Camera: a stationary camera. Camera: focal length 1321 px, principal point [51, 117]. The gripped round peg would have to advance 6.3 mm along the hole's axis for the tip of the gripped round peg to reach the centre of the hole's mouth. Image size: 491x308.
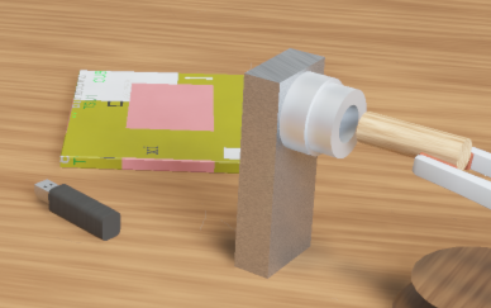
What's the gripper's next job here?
It's lined up and straight, so push it straight in.
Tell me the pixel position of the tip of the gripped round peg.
[364, 127]
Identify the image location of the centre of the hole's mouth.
[348, 124]
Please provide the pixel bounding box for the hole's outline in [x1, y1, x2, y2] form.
[339, 104, 358, 143]
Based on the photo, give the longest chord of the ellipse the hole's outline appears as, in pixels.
40 px
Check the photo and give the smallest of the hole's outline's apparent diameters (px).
17 px
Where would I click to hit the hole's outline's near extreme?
[340, 121]
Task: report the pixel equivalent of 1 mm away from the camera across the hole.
1.0
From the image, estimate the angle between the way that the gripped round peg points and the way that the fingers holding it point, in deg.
6.8°
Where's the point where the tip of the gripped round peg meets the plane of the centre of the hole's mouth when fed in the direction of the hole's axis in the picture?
[350, 123]
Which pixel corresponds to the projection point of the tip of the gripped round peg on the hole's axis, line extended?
[363, 128]
